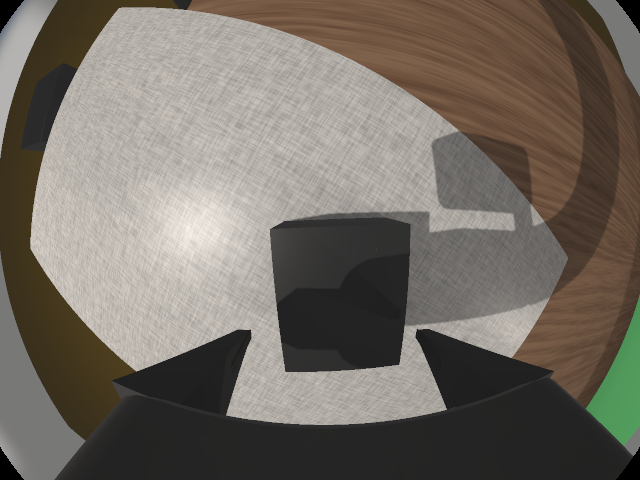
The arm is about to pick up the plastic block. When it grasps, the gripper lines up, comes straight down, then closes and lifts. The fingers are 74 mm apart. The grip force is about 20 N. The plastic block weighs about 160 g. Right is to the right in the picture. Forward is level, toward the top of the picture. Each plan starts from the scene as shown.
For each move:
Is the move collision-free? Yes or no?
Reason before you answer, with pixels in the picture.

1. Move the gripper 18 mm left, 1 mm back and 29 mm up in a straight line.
Path of the gripper's tip: (335, 337) to (285, 383)
Height above the table: 48 mm to 77 mm
Nothing is in the way.
Answer: Yes

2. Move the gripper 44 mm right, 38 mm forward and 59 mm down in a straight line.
Path of the gripper's tip: (335, 337) to (397, 232)
Height above the table: 48 mm to -11 mm
After 21 mm, a finger hits the plastic block at (276, 304).
Answer: No

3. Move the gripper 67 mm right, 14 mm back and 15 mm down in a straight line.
Path of the gripper's tip: (335, 337) to (450, 333)
Height above the table: 48 mm to 33 mm
After 36 mm, a finger hits the plastic block at (327, 336).
Answer: No

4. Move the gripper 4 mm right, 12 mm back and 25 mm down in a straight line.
Path of the gripper's tip: (335, 337) to (339, 330)
Height above the table: 48 mm to 23 mm
Nothing is in the way.
Answer: Yes

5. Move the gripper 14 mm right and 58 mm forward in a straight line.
Path of the gripper's tip: (335, 337) to (374, 200)
Height above the table: 48 mm to 48 mm
Nothing is in the way.
Answer: Yes
